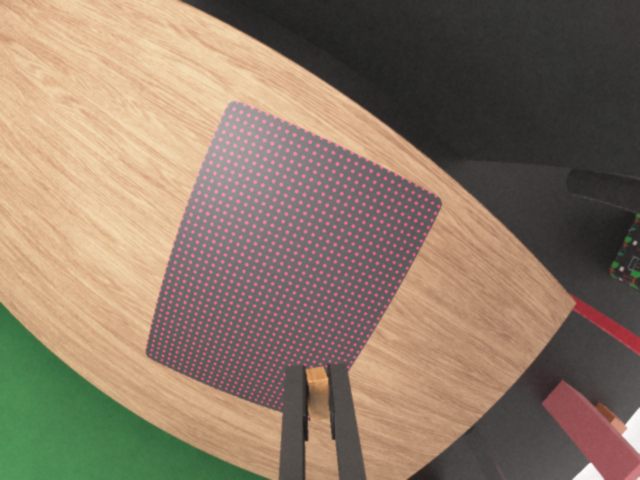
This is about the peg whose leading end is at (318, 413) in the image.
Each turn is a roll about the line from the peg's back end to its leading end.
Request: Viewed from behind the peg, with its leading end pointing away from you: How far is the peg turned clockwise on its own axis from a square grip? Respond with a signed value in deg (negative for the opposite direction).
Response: -10
